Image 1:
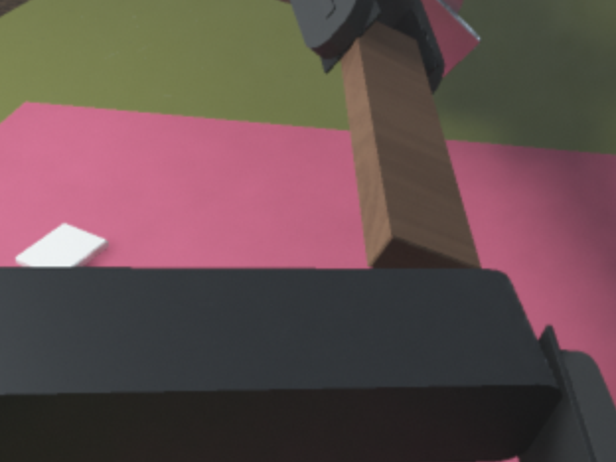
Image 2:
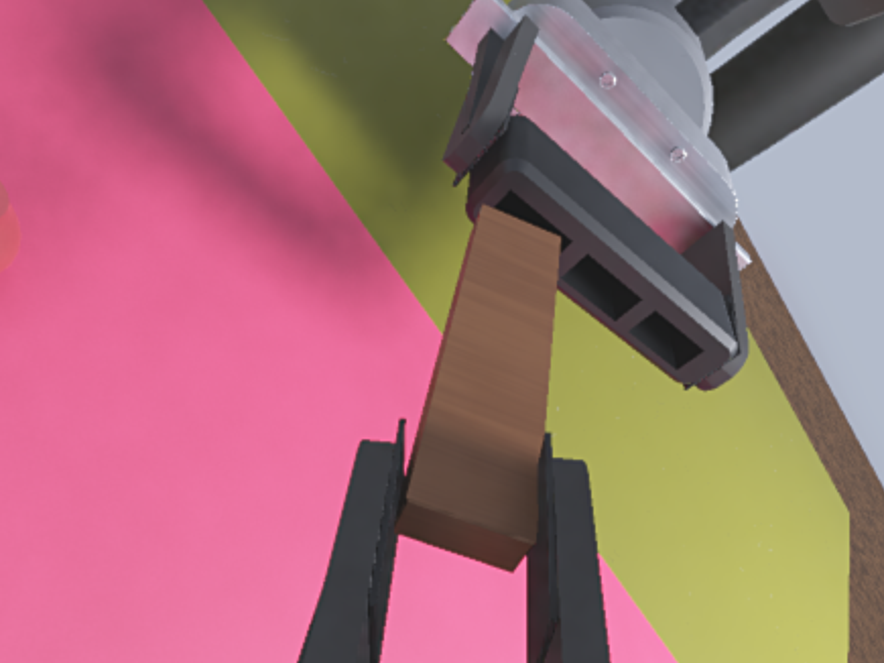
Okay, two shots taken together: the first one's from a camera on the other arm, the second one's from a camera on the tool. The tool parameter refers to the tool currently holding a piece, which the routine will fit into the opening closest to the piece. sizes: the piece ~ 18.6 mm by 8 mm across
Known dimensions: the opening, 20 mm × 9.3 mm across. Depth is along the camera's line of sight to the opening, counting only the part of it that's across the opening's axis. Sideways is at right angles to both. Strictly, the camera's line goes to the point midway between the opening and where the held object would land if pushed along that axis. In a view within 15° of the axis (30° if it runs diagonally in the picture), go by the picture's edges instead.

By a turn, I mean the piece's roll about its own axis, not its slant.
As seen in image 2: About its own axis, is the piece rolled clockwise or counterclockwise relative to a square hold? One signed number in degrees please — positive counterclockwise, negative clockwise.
-16
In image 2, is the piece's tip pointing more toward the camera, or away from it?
away
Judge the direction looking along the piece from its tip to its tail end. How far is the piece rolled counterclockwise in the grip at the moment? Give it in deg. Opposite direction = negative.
16
